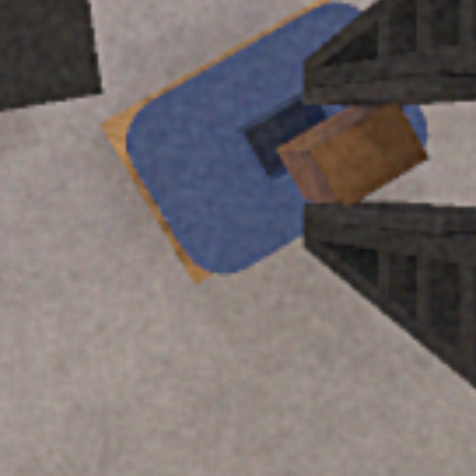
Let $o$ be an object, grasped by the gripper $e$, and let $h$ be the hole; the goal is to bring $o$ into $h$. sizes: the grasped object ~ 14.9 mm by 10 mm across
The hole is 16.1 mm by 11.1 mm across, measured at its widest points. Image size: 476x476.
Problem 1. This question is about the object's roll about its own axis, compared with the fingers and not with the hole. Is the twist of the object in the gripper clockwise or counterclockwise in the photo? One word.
counterclockwise

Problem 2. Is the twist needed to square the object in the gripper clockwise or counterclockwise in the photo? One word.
clockwise

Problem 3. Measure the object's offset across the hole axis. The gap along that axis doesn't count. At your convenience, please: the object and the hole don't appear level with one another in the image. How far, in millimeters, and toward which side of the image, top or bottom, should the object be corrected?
Toward the top, 3.0 mm

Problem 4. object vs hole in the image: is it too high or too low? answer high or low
low

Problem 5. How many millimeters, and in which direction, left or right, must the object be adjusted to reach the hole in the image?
1.8 mm, left
